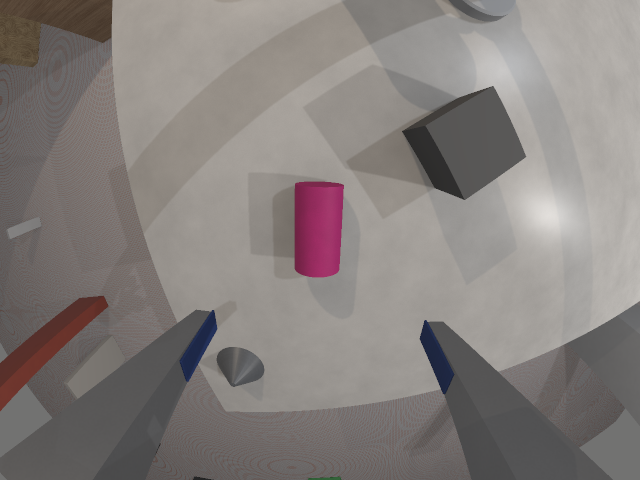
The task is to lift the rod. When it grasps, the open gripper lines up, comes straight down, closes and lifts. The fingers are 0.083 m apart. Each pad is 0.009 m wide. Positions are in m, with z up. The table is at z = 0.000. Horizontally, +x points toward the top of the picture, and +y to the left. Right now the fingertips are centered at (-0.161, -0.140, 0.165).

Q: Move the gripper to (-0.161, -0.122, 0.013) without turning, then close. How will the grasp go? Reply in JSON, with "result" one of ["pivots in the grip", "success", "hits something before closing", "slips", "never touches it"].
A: {"result": "success"}

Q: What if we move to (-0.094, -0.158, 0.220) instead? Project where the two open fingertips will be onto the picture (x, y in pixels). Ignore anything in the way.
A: (130, 138) and (625, 188)

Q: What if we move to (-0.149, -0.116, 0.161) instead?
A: (165, 287) and (365, 302)
